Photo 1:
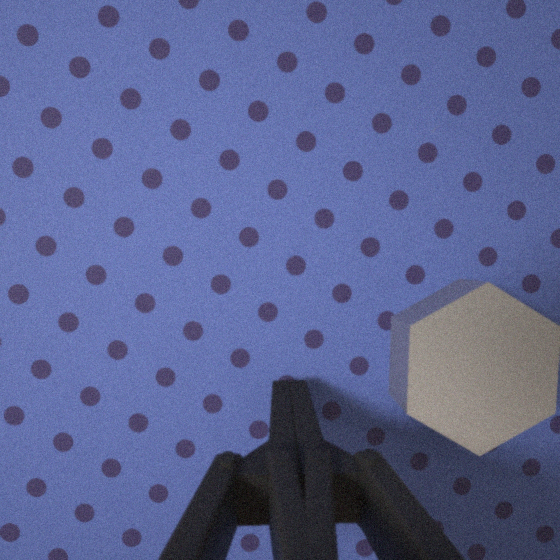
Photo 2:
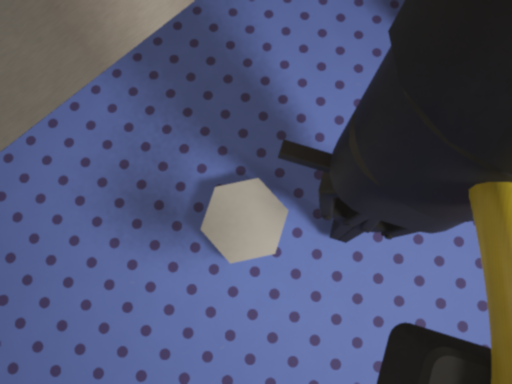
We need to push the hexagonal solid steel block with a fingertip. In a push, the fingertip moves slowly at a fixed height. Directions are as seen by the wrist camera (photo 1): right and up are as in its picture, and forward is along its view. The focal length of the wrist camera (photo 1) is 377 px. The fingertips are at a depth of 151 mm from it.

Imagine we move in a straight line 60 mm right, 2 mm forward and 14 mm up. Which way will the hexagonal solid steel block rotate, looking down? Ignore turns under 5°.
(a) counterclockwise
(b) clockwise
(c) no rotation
c

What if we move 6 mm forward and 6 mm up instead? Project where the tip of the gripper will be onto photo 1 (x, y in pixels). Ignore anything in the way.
(288, 380)

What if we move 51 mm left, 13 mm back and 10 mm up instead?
(149, 383)
